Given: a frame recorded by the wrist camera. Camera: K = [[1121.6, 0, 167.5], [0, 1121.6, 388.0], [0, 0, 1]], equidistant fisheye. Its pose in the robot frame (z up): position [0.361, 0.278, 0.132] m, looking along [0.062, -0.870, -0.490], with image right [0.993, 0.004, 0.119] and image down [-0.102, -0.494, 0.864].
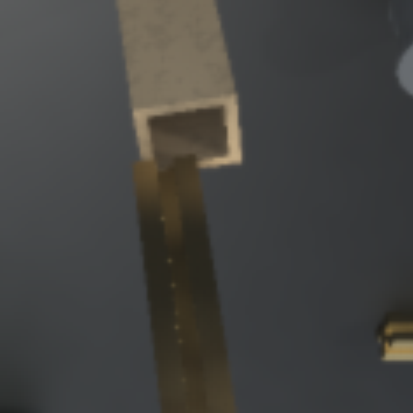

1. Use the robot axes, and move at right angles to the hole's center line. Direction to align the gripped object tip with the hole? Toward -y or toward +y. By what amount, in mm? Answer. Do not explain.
+y, 8.4 mm

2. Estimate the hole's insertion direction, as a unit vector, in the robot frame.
[0.00, 0.00, -1.00]

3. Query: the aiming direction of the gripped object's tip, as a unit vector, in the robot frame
[0.01, 0.04, -1.00]

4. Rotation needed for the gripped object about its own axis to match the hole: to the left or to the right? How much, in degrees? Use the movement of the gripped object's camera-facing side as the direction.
left, 1 degree

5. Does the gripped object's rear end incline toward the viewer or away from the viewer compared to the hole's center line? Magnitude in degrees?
away, 2 degrees

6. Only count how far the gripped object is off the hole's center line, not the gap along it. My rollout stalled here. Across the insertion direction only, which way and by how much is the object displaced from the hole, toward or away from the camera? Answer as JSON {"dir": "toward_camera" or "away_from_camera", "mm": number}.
{"dir": "away_from_camera", "mm": 7.9}

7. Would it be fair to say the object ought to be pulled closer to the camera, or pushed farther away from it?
pulled

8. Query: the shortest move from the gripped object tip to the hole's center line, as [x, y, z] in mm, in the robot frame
[3.5, 8.4, 0.0]

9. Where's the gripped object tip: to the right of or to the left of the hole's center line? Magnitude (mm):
left, 4.5 mm

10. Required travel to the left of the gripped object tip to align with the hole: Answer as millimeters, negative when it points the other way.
-4.5
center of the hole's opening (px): [189, 136]
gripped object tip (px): [166, 177]
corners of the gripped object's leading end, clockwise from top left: [131, 162], [196, 153], [199, 191], [138, 200]
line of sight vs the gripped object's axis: 52 degrees
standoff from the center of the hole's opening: 0.6 mm
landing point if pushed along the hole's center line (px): [166, 174]
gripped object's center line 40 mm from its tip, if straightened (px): [200, 398]
